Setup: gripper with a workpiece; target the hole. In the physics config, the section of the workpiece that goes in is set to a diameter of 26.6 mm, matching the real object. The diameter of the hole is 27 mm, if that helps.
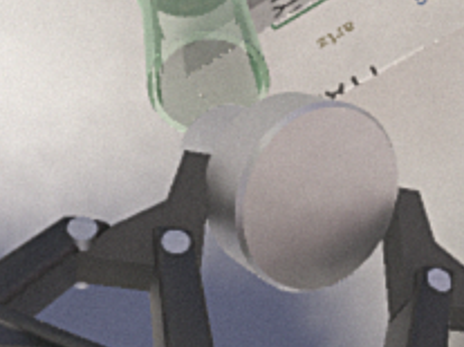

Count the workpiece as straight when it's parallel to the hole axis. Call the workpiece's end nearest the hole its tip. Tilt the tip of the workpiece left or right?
Right

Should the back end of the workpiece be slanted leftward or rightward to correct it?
It should be slanted leftward.

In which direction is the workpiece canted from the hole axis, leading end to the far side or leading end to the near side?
far side

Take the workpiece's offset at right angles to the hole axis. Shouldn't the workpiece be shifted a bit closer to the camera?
Yes

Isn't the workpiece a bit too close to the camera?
No

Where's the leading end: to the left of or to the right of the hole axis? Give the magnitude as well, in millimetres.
right, 0.8 mm

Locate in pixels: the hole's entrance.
(209, 87)

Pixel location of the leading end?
(227, 157)

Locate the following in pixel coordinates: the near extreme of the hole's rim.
(200, 40)

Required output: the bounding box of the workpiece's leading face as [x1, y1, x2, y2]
[177, 104, 272, 208]

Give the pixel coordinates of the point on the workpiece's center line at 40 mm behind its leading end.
(325, 201)

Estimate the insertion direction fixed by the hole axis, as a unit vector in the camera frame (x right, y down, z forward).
[-0.19, -0.67, 0.72]

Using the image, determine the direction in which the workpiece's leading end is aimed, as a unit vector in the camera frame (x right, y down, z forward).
[-0.53, -0.27, 0.80]

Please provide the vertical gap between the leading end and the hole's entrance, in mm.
23.1 mm

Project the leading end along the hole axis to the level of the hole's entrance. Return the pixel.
(216, 102)
